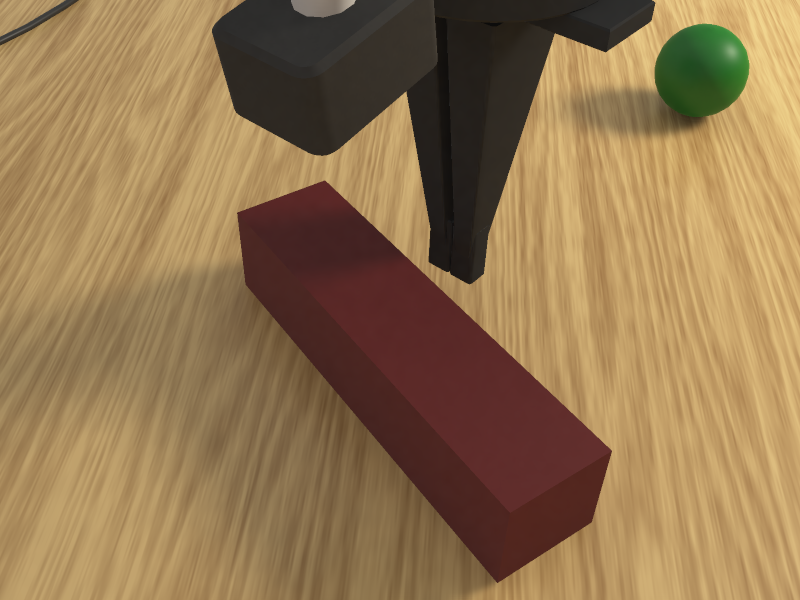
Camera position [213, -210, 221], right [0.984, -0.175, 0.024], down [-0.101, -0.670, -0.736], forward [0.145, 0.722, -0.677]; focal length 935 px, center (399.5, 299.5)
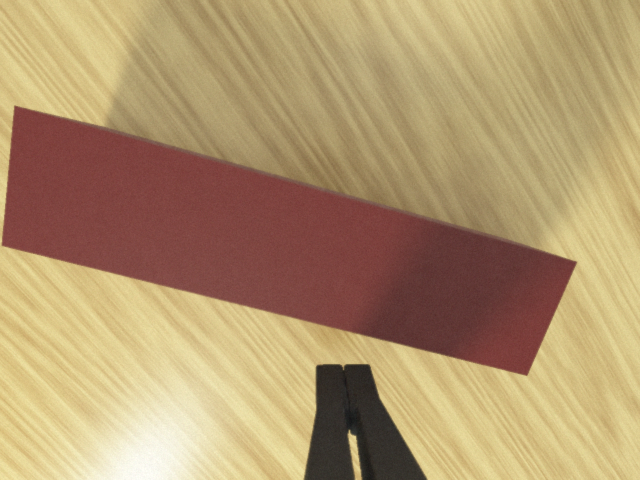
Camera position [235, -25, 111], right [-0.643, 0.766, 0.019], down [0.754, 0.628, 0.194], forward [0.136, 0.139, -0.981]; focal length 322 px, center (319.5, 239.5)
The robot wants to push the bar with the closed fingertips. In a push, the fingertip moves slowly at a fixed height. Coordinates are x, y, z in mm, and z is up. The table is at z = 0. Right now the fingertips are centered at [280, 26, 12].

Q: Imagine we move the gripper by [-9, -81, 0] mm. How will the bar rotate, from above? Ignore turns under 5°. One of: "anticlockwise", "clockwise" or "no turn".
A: clockwise
